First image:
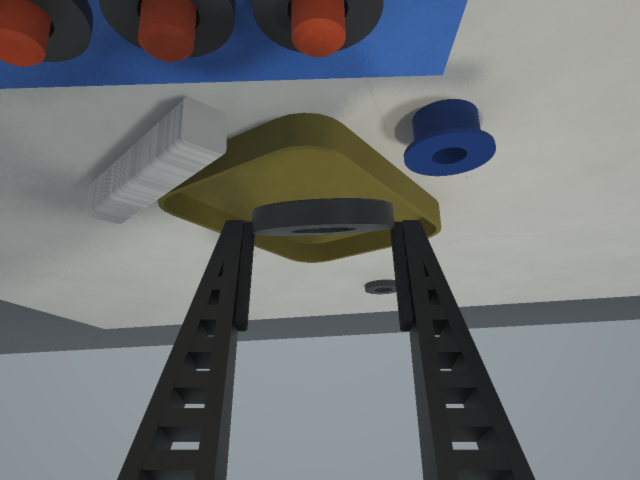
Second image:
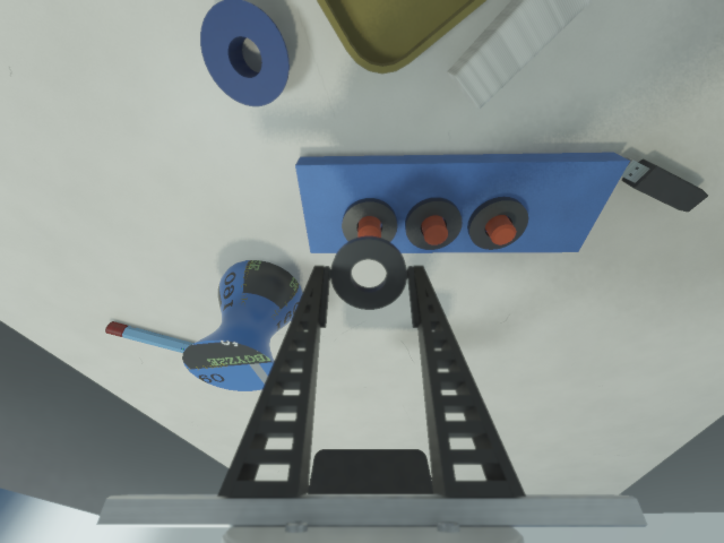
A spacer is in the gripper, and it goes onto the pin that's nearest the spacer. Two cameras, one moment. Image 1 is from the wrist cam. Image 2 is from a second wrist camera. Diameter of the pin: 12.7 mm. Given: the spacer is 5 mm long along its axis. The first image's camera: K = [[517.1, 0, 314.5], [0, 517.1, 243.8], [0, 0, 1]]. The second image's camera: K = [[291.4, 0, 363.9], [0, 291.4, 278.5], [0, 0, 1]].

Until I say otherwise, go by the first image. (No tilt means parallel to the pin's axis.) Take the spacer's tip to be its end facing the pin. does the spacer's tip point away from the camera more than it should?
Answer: no
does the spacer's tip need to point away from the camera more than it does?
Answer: yes
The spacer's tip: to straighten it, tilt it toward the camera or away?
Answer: Away, by 16.4°.
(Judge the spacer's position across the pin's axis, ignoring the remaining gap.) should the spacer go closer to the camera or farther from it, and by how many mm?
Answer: closer to the camera, 7.7 mm
